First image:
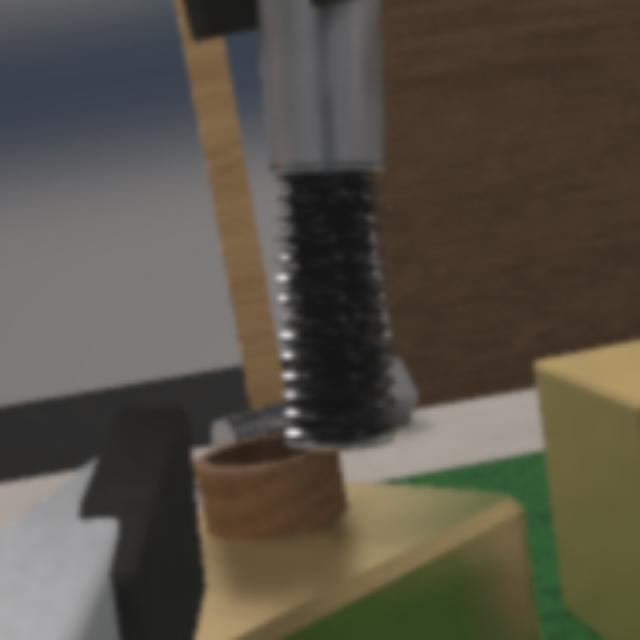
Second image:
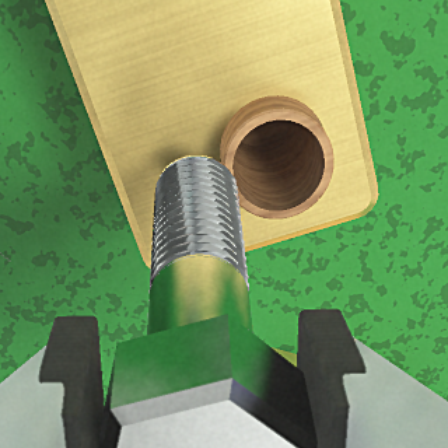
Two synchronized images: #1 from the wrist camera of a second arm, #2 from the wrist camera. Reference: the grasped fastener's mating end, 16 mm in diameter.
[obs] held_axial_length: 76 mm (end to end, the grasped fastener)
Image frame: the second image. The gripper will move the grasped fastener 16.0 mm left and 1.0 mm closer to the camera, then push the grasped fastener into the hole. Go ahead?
No. That move goes the wrong way. Swing the grasped fastener's tail end 2 degrees right and 7 degrees closer to the camera, pivoting on its tip. Shift the grasped fastener 16.0 mm right and 1.0 mm closer to the camera. Then push it straight in.
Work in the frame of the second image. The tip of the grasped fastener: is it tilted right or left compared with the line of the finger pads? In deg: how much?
right, 1 degree
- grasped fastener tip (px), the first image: (341, 441)
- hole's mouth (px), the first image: (265, 449)
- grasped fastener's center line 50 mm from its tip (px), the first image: (321, 56)
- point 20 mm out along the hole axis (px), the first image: (239, 312)
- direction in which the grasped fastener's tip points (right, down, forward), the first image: [0.04, 0.97, 0.24]
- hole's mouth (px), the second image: (278, 166)
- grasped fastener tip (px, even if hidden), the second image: (196, 192)
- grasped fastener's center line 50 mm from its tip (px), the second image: (200, 351)
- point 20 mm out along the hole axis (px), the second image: (290, 203)
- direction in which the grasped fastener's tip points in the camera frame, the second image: [-0.02, -0.64, 0.77]
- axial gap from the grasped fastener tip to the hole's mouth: 2.0 mm
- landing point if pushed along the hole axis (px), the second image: (196, 189)
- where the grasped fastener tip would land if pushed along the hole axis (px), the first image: (344, 455)
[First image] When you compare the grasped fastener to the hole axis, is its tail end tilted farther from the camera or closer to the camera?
farther
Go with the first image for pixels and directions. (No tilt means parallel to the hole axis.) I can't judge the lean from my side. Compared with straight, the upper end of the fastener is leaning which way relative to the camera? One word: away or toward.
away
